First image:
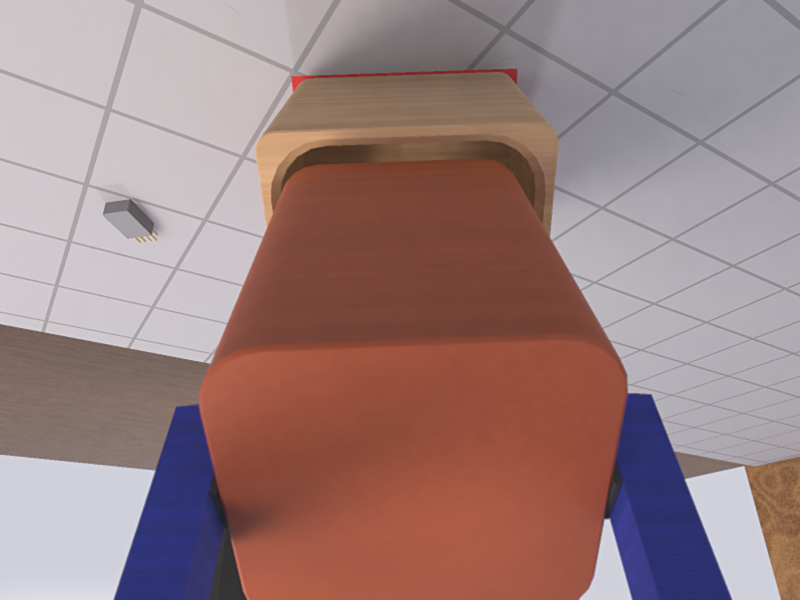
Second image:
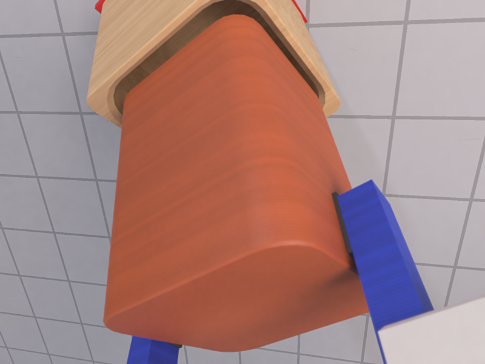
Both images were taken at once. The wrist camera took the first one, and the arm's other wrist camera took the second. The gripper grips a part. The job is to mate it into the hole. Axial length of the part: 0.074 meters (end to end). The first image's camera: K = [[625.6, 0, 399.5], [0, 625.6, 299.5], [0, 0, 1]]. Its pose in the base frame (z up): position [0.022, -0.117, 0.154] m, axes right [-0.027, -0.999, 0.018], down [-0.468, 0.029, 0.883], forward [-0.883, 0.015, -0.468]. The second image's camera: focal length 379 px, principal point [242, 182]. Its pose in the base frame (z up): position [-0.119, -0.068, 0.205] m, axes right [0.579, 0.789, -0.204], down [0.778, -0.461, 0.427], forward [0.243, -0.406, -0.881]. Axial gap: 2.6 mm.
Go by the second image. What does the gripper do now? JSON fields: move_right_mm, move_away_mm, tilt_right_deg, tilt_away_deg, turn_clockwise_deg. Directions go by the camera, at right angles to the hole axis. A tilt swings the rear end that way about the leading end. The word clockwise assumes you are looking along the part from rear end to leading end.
{"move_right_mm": -1.5, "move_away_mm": 1.0, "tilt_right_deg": 1, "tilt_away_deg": -1, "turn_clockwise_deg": 0}
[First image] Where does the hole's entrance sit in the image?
[409, 265]
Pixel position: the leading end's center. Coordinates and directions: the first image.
[402, 270]
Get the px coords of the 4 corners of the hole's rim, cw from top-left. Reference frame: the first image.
[272, 149], [541, 141], [523, 362], [302, 368]
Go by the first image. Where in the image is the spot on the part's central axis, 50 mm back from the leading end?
[410, 398]
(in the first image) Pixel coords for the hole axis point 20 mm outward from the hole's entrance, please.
[411, 306]
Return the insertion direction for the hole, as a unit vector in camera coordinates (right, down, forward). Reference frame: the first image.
[0.00, -0.49, 0.87]
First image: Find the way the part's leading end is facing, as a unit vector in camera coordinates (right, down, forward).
[-0.02, -0.49, 0.87]
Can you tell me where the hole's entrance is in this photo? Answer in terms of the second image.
[221, 105]
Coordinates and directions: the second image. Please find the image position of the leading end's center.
[226, 107]
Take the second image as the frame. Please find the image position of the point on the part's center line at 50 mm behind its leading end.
[243, 227]
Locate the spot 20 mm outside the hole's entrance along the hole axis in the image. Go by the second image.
[227, 144]
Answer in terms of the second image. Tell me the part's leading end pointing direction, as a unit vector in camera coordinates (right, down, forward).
[-0.12, -0.79, 0.60]
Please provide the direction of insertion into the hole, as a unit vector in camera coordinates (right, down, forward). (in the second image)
[-0.14, -0.78, 0.61]
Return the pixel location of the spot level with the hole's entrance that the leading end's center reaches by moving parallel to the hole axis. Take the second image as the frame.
[225, 102]
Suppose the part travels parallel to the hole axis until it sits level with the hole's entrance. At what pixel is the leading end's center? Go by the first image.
[402, 266]
